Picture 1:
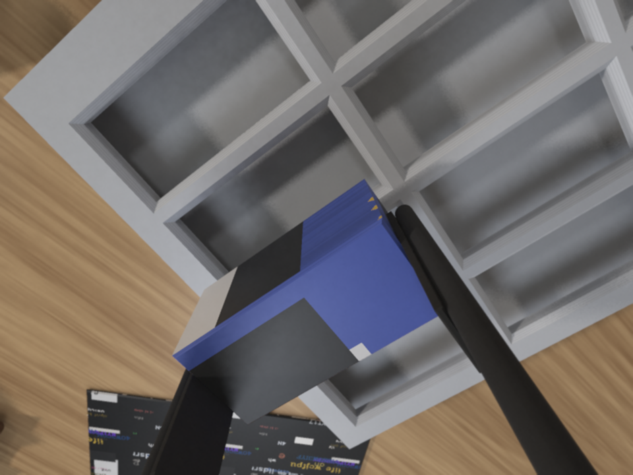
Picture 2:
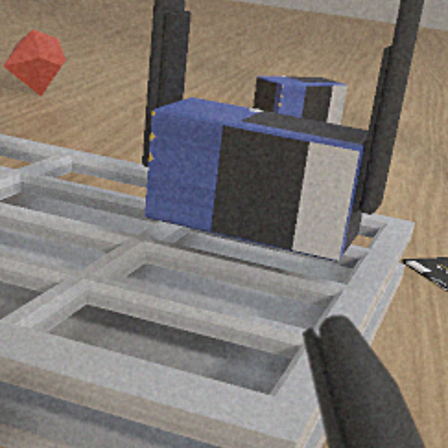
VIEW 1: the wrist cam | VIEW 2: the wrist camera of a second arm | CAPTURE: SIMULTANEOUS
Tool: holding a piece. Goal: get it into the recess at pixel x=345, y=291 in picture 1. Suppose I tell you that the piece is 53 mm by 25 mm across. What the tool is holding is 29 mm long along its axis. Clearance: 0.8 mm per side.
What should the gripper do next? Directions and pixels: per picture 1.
Shift the piece 10 mm right and 14 mm away from the camera. Then slide it straight in.
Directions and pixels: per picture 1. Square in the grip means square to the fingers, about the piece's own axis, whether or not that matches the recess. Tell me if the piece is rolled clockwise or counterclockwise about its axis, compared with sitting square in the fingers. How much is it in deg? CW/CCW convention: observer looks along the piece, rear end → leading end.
0.0°
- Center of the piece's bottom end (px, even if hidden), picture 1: (308, 270)
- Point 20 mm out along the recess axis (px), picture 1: (350, 330)
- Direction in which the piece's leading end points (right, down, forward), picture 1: [-0.01, -0.39, 0.92]
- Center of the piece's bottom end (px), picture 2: (253, 227)
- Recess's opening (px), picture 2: (261, 245)
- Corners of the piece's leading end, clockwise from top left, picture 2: (147, 218), (182, 198), (355, 236), (336, 261)
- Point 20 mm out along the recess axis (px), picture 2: (270, 178)
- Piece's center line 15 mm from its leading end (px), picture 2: (260, 173)
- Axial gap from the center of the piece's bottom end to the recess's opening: 10 mm
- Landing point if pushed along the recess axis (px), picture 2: (248, 263)
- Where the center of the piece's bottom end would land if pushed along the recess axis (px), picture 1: (308, 254)
